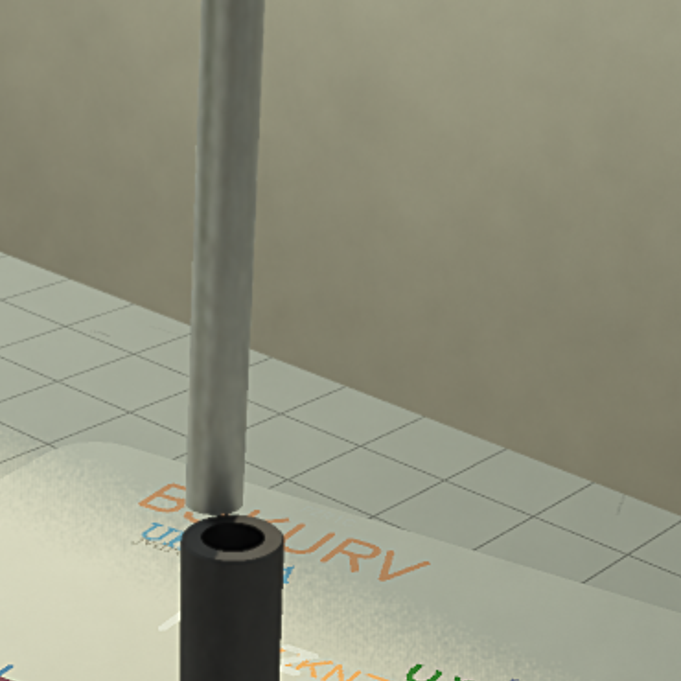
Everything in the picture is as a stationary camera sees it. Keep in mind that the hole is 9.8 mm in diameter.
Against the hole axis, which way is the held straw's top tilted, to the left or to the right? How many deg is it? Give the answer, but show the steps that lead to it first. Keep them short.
Tip at (214, 502)
50 mm back along its center line: (225, 198)
If it were straight, that would be at (219, 202)
The difference has a component of 5.7 px to the right
At about 6.84 px/mm, that's 5.7 / 6.84 = 0.8 mm
Its top leans asin(0.8 / 50) = 1° that way, so its tip points to the left
Answer: right, 1 degree
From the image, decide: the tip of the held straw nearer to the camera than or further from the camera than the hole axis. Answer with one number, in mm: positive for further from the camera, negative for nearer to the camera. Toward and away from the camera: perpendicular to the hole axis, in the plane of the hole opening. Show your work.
Tip at (214, 502), hole at (233, 537)
Gap along the axis ≈ 0.3 mm
Pushed straight in, it lands at (214, 504)
Its miss has a component of 32.1 px further from the camera
Scale that way ≈ 2.99 px/mm
Offset = 32.1 / 2.99 = 10.7 mm
Answer: 10.7
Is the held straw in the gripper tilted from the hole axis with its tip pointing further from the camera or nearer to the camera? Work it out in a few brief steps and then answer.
Tip at (214, 502)
50 mm back along its center line: (225, 198)
If it were straight, that would be at (219, 202)
The difference has a component of 4.1 px further from the camera
At about 2.14 px/mm, that's 4.1 / 2.14 = 1.9 mm
Its top leans asin(1.9 / 50) = 2° that way, so its tip points nearer to the camera
Answer: nearer
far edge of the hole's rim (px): (233, 522)
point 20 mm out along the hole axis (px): (235, 419)
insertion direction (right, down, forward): [-0.09, 0.91, 0.41]
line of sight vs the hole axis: 62 degrees
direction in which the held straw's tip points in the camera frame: [-0.10, 0.92, 0.37]
